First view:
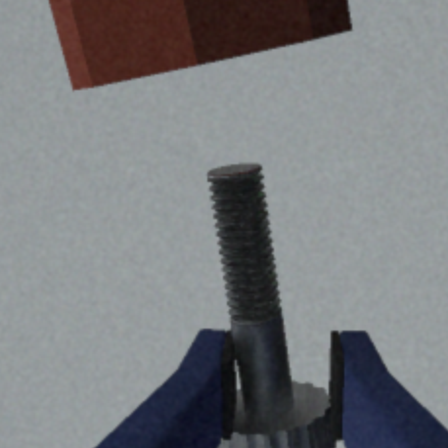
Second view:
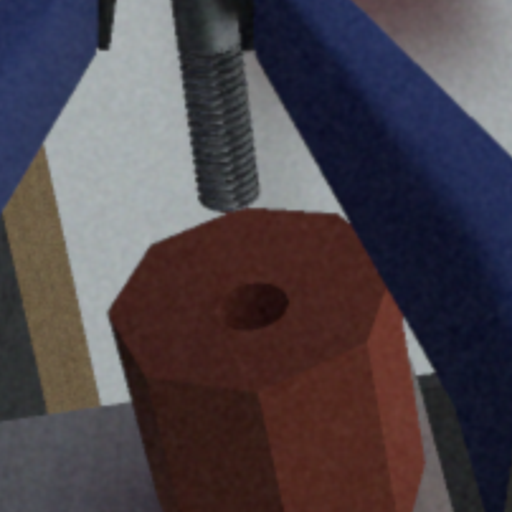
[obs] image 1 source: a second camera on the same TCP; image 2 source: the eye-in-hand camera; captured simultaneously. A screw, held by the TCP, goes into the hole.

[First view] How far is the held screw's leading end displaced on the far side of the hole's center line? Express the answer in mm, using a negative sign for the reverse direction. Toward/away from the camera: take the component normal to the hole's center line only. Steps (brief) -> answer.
The first view: tip at (234, 168), hole at (206, 62)
The second view: tip at (229, 196), hole at (252, 306)
Let g be the gap along the axis, d the offset away from the first view's camera, and s the offset to the right in the first view
s ≈ 0.7 mm
In the first view it looks 17.7 mm out along the axis: 1.0 g - 0.01 d = 17.7
In the second view it looks 16.7 mm out along the axis: 0.79 g + 0.61 d + 0.1 s = 16.7
Solving: g = 17.7 mm, d = 4.3 mm
Final answer: +4.3
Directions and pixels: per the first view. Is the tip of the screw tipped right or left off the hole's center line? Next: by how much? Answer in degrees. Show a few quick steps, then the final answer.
Tip at (234, 168)
50 mm back along its center line: (273, 429)
If it were straight, that would be at (290, 430)
The difference has a component of 17.1 px left
At about 5.23 px/mm, that's 17.1 / 5.23 = 3.3 mm
Its rear end leans asin(3.3 / 50) = 4° that way, so its tip points right
Final answer: right, 4°
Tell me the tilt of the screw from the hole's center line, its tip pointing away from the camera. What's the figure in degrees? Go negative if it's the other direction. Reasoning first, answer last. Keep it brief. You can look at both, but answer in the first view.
Tip at (234, 168)
50 mm back along its center line: (273, 429)
If it were straight, that would be at (290, 430)
The difference has a component of 4.3 px farther from the camera
At about 2.11 px/mm, that's 4.3 / 2.11 = 2.0 mm
Its rear end leans asin(2.0 / 50) = 2° that way, so its tip points closer to the camera
Final answer: -2
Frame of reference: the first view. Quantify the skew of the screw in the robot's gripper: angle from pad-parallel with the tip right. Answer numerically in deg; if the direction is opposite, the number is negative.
-8
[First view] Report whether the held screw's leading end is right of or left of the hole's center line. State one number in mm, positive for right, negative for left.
+0.7
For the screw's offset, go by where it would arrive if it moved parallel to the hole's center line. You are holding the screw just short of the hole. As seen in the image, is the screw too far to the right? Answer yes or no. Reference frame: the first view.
Yes
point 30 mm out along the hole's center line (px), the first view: (246, 244)
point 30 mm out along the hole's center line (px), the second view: (217, 143)
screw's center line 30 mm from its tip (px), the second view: (206, 19)
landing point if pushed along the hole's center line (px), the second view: (249, 288)
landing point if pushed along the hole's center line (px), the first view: (210, 60)
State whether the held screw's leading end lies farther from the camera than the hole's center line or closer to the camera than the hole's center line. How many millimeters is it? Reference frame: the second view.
farther, 4.4 mm
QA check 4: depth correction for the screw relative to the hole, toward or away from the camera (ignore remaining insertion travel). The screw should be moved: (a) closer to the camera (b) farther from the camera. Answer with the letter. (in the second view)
a
